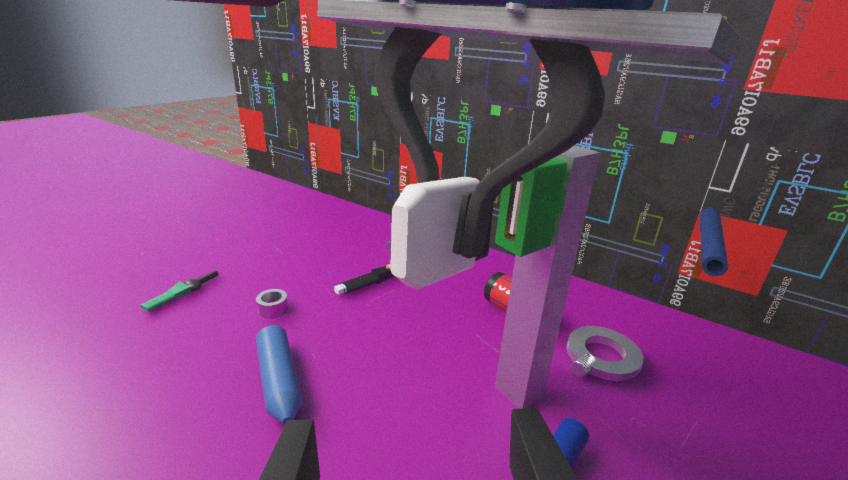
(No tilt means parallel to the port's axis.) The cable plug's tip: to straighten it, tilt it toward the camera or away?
Toward, by 14°.
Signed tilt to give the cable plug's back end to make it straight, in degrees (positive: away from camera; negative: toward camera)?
+14°
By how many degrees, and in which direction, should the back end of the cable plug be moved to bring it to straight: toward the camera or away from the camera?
14°, away from the camera
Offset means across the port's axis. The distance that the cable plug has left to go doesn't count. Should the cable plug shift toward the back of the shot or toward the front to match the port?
Toward the back
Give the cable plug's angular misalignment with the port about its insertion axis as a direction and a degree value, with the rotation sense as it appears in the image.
anticlockwise 7 deg
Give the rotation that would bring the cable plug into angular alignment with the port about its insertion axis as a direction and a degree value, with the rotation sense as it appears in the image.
clockwise 7 deg
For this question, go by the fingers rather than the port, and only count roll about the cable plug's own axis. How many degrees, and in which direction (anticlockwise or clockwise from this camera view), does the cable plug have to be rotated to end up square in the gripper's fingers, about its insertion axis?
7°, clockwise
